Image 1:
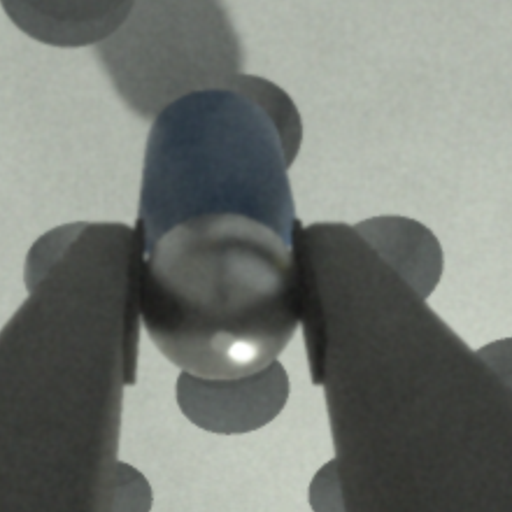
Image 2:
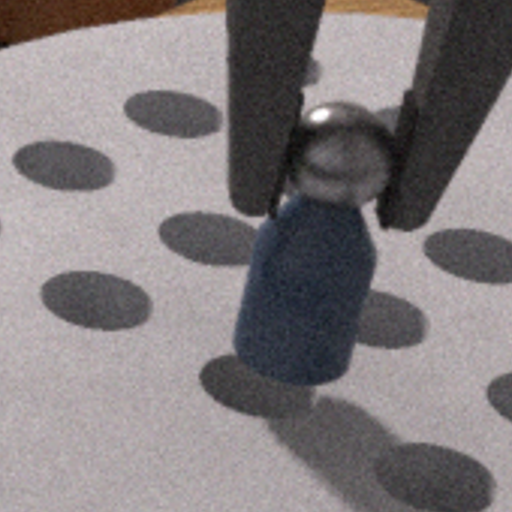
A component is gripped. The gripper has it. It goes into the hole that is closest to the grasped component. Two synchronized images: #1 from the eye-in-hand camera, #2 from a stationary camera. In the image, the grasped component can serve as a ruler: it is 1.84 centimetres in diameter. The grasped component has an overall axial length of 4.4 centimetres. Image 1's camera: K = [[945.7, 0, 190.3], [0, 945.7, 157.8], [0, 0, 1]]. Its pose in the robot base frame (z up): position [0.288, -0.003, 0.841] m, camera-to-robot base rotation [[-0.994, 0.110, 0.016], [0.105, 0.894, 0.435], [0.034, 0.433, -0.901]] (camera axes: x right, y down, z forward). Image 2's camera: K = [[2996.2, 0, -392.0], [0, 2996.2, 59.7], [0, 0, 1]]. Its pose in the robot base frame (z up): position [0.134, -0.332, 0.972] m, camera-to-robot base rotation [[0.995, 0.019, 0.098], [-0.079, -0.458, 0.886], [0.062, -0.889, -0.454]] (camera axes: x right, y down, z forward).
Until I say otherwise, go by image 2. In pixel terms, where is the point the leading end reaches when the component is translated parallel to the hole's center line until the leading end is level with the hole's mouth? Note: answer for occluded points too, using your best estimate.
(283, 388)

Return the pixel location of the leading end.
(290, 353)

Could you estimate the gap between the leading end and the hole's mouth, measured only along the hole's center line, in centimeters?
0.66 cm

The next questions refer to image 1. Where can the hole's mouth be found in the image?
(236, 135)

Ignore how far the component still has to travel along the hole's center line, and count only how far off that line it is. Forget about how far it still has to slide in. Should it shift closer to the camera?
No

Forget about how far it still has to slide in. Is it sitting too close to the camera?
Yes

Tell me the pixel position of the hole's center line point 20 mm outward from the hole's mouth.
(249, 202)

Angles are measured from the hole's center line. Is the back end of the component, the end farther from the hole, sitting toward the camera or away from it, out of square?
Toward the camera

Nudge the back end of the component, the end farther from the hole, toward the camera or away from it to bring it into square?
Away from it

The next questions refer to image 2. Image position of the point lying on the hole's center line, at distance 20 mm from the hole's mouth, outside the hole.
(279, 276)

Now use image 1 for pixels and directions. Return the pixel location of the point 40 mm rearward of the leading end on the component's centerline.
(221, 316)

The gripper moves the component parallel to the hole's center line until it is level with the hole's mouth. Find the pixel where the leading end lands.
(210, 132)

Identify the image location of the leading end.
(212, 152)

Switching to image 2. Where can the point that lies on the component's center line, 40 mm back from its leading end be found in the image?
(345, 133)

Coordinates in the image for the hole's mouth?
(258, 385)

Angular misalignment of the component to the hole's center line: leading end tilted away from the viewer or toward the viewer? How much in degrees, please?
away, 1°
